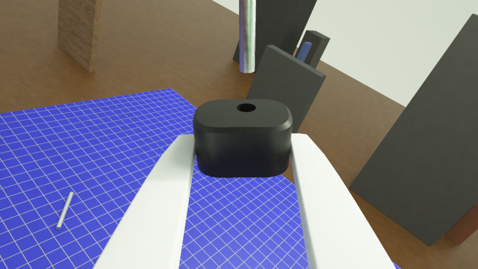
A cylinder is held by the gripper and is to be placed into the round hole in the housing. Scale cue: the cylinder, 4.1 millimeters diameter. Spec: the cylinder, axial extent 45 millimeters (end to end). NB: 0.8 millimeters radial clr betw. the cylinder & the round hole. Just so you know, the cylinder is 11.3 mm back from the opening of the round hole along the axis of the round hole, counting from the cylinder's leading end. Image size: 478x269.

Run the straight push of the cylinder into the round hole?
Yes. It's lined up and straight, so push it straight in.
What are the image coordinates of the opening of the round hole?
(246,107)
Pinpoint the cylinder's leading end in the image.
(247,70)
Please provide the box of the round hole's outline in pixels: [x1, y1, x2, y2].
[236, 103, 255, 112]
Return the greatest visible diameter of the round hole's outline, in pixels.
19 px
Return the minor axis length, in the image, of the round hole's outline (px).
9 px
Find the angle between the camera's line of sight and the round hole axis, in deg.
63°
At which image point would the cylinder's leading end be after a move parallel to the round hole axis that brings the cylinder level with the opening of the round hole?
(247,107)
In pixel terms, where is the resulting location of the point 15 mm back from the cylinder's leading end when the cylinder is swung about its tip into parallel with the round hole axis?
(247,11)
